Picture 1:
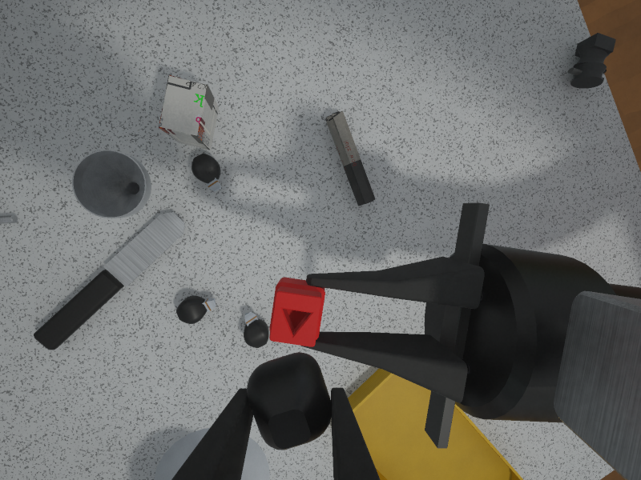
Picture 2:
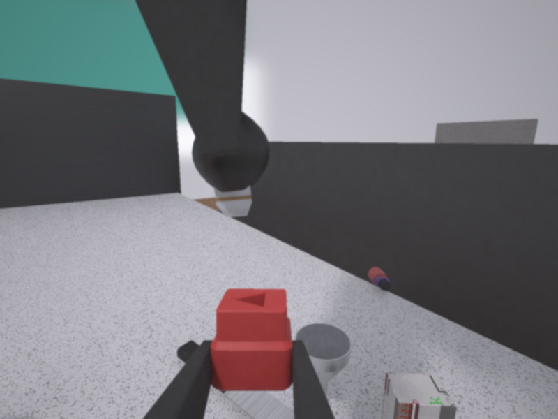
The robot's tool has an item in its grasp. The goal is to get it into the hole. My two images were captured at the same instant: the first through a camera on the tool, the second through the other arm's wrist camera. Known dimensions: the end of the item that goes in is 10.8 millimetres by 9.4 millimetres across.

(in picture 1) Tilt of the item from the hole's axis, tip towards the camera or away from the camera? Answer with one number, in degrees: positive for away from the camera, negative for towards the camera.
-5

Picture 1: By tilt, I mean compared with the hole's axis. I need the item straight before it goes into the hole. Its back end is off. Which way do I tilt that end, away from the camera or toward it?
Toward the camera.

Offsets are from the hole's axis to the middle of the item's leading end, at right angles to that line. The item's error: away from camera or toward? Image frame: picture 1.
Away from the camera.

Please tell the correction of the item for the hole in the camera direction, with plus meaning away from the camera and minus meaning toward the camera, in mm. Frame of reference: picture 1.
-4.7 mm

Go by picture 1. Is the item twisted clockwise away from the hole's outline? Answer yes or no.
No

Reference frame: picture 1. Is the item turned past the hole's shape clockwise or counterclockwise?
counterclockwise
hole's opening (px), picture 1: (295, 319)
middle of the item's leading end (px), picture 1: (291, 359)
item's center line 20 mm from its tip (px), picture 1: (290, 400)
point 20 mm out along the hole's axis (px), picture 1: (291, 337)
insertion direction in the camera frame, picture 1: [0.00, -0.05, 1.00]
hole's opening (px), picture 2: (254, 298)
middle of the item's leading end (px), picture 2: (237, 215)
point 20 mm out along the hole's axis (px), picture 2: (253, 235)
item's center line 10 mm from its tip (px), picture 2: (234, 183)
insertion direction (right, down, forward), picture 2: [0.00, 1.00, 0.06]
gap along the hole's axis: 26.5 mm
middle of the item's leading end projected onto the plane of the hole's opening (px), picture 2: (238, 299)
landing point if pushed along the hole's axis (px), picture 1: (296, 331)

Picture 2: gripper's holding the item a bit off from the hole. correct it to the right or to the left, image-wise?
to the right

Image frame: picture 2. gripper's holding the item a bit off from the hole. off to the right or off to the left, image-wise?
to the left
